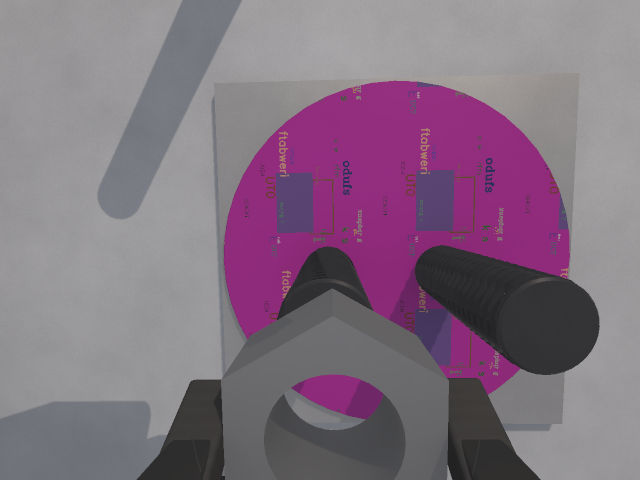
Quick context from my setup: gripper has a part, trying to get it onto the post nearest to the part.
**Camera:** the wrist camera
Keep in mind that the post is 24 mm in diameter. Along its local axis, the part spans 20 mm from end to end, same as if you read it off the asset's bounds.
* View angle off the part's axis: 28 deg
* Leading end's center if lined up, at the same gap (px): (326, 328)
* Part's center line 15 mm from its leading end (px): (333, 422)

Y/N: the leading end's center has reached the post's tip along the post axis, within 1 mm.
Yes
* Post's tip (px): (326, 328)
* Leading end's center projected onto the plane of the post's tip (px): (333, 380)
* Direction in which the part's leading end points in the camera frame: [0.03, -0.08, 1.00]
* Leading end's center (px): (333, 380)
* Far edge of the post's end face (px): (326, 373)

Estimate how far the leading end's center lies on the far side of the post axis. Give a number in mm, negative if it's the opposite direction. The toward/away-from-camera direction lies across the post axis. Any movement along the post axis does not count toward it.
+12.6

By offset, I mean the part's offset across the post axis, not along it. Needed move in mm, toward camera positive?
12.6 mm

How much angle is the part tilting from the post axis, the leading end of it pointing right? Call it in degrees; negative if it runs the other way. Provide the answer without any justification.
0
